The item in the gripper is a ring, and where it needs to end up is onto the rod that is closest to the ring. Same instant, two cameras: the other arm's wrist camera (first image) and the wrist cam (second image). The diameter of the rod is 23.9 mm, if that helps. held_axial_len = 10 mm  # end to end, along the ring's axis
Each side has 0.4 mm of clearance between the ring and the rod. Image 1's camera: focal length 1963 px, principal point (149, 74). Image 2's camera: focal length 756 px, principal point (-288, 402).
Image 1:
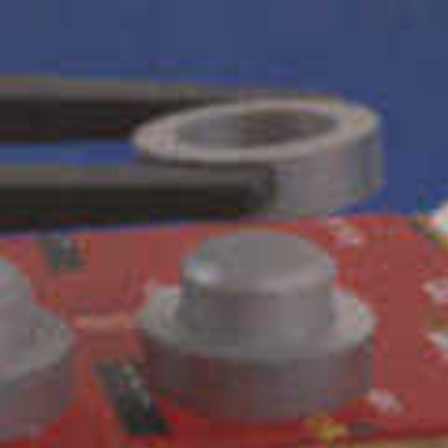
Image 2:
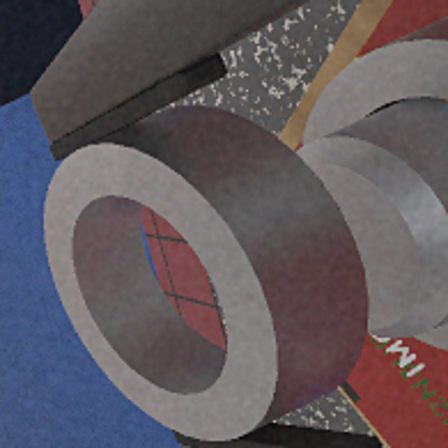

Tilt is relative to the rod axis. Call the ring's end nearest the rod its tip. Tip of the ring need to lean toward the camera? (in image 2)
Yes

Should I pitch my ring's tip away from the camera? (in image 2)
No.

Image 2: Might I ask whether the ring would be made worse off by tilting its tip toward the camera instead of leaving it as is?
No

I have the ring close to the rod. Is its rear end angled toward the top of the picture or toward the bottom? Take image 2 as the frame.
Bottom

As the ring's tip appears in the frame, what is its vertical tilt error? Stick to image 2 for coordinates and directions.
Tip tilted up

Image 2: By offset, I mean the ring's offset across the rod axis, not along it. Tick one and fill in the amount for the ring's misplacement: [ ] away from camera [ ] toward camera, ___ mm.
Away from camera, 1 mm

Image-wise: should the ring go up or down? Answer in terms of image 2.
Down

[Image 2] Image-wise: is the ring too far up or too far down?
Too far up
